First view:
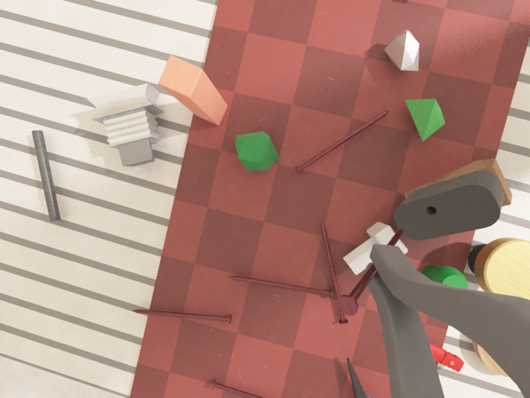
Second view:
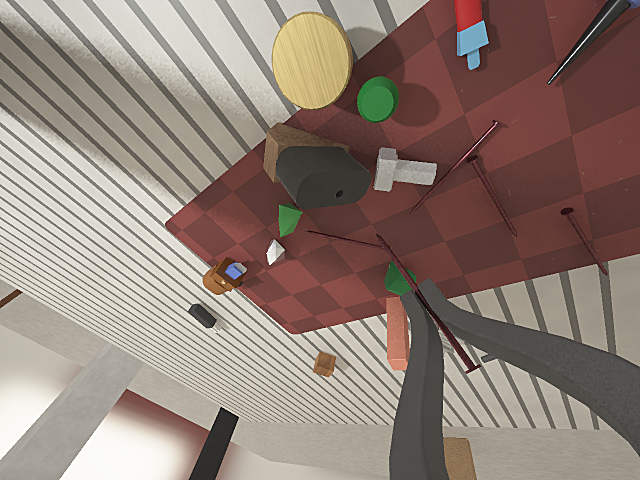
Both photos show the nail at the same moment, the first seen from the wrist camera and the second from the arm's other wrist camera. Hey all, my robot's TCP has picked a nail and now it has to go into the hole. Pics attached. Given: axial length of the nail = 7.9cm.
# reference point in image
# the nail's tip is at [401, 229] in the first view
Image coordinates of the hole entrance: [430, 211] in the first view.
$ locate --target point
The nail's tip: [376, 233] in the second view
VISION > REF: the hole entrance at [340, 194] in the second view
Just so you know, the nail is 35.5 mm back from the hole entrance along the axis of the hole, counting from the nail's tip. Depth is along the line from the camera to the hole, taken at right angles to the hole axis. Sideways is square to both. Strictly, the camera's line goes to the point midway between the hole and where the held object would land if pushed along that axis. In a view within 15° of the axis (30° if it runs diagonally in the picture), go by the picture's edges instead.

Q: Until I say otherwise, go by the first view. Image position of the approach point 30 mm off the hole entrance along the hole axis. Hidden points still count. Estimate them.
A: [417, 230]
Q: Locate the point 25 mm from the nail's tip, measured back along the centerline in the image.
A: [389, 246]
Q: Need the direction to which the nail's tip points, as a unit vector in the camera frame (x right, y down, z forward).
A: [0.59, -0.24, 0.77]
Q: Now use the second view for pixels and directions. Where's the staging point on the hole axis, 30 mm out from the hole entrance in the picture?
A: [366, 223]
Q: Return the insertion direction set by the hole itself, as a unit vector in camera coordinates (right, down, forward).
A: [-0.47, -0.67, 0.57]
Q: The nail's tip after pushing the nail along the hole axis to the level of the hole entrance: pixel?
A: [344, 198]
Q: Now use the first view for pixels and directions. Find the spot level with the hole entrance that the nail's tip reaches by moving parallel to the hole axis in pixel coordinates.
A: [419, 207]
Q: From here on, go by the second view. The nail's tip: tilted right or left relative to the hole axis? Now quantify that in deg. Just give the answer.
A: 6° right
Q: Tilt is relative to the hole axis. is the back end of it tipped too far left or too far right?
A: left
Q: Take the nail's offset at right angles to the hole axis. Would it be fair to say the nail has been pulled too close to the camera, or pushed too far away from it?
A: pushed
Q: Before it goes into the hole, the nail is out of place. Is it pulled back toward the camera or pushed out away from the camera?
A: Pushed out
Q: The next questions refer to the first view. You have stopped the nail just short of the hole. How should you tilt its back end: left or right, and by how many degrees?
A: Left, 4°
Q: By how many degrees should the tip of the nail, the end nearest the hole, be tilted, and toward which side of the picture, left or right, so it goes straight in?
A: 4° to the right
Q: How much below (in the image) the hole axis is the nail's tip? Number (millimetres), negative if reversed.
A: -0.4
